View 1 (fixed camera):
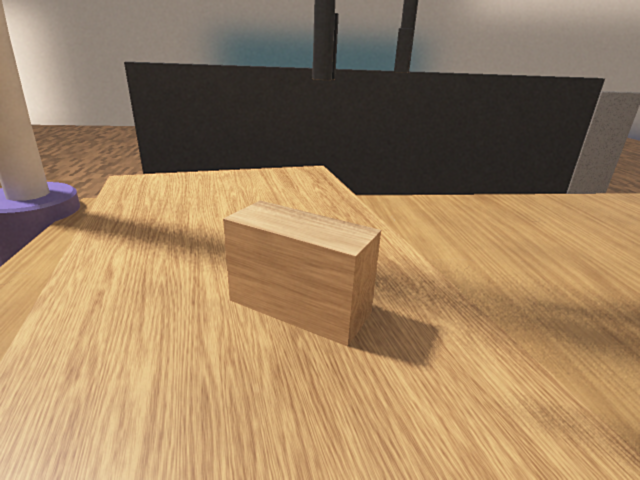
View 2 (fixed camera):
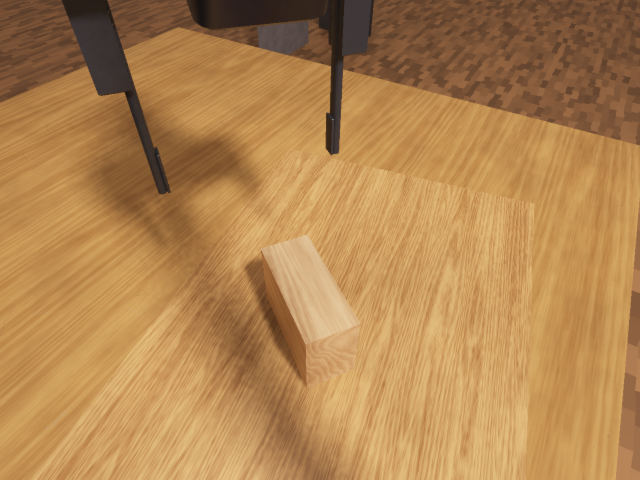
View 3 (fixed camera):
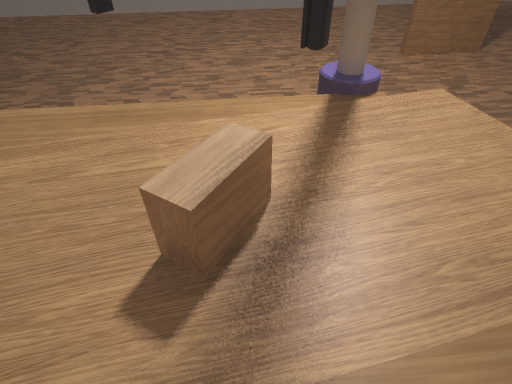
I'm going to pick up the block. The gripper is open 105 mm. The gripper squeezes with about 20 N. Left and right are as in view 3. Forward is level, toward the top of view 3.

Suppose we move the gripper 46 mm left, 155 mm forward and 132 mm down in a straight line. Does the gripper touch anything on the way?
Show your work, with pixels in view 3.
Path of the gripper's tip: (189, 25) to (188, 126)
Height above the table: 160 mm to 28 mm
After 147 mm, a finger hits the block at (241, 125).
Answer: Yes
